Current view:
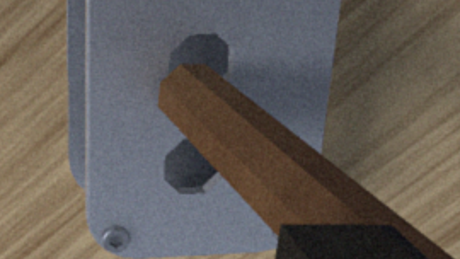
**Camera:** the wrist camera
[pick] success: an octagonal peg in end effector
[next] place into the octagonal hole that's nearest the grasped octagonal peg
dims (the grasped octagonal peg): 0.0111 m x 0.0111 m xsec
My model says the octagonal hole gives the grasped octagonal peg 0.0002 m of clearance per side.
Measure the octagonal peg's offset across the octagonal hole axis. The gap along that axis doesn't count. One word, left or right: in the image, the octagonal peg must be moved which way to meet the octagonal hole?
right

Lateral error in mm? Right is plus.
-1.8 mm

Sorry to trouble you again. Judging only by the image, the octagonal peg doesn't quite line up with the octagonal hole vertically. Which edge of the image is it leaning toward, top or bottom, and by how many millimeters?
Bottom, 5.1 mm

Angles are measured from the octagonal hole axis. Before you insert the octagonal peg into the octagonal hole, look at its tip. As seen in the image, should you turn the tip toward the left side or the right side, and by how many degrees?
The right side, 5.0 degrees

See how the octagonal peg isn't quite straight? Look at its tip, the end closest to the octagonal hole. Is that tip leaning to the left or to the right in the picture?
Left

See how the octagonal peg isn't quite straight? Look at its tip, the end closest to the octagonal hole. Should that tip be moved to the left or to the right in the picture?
Right
